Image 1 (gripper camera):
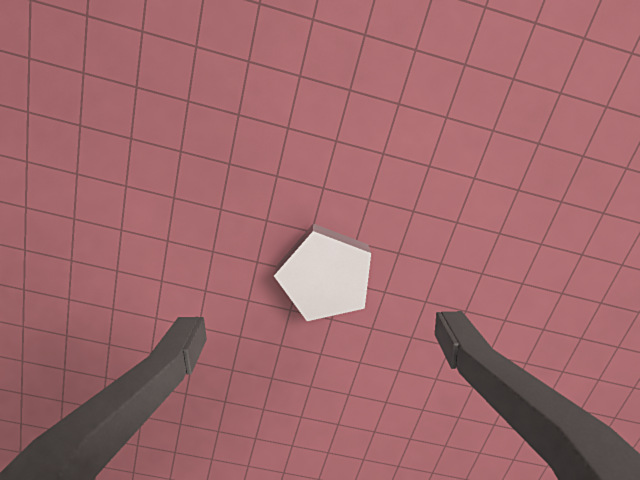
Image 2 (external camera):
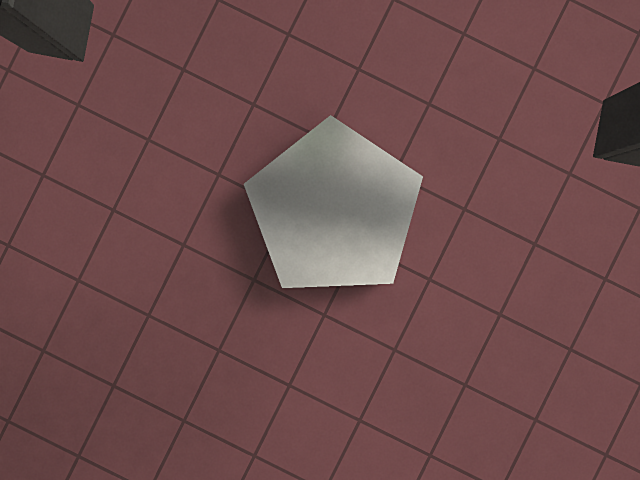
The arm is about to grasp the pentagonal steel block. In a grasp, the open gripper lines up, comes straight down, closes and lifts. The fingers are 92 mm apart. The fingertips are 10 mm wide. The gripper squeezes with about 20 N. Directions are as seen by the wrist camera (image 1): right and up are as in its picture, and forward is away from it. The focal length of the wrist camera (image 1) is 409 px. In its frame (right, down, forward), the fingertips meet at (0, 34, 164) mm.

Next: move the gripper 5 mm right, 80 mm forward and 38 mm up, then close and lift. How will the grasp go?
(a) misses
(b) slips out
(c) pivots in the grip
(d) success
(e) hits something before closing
b

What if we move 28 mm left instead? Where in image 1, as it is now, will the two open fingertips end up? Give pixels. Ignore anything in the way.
(136, 328) and (365, 323)

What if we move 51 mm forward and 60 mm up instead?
(232, 193) and (407, 189)
